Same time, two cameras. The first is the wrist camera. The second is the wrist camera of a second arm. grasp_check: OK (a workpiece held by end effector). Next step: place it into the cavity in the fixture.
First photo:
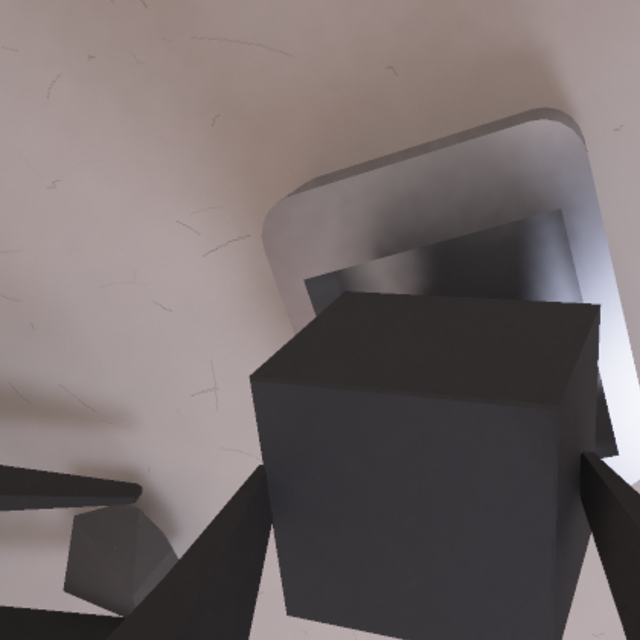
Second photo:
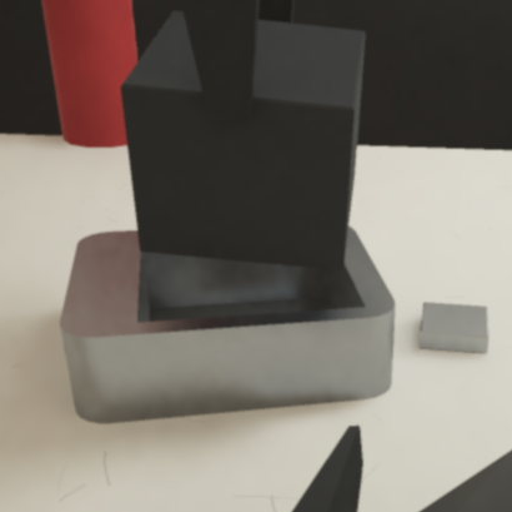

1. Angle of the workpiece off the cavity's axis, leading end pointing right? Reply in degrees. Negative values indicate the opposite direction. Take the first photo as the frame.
9
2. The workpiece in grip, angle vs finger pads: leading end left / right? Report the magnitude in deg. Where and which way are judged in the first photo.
right, 20°
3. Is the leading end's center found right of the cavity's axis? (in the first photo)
yes
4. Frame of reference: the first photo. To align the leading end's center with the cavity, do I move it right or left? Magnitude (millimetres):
left, 4.5 mm
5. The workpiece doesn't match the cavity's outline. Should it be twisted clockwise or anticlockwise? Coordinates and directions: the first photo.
anticlockwise
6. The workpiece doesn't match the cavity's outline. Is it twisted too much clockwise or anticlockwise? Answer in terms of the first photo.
clockwise
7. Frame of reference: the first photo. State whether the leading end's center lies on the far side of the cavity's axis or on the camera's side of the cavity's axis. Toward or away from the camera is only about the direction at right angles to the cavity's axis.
far side
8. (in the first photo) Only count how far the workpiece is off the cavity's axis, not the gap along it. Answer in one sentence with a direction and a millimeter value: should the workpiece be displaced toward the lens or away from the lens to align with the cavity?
It should be displaced 3.2 mm toward the lens.
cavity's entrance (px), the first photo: (461, 367)
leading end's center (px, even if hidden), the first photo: (470, 412)
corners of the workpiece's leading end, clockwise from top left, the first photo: (348, 292), (598, 305), (588, 529), (368, 497)
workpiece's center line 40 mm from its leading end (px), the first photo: (416, 502)
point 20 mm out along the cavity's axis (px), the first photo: (453, 398)
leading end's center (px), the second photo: (257, 211)
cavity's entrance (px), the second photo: (244, 270)
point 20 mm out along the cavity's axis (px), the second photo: (241, 209)
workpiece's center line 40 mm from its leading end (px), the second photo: (255, 86)
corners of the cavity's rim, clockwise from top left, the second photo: (141, 238), (328, 229), (365, 306), (137, 322)
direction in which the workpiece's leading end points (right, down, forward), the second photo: [-0.10, 0.75, 0.65]
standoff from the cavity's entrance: 18.4 mm
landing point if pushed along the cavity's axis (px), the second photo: (259, 266)
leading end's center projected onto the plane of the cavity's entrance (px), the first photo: (476, 383)
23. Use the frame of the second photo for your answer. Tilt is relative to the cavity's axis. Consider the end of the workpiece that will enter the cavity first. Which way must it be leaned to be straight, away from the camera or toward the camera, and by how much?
Toward the camera, 11°
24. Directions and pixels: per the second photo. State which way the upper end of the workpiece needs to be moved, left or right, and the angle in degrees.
Left, 2 degrees
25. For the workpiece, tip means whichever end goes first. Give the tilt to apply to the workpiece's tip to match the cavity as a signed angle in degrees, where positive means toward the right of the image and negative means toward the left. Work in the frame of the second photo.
+2°
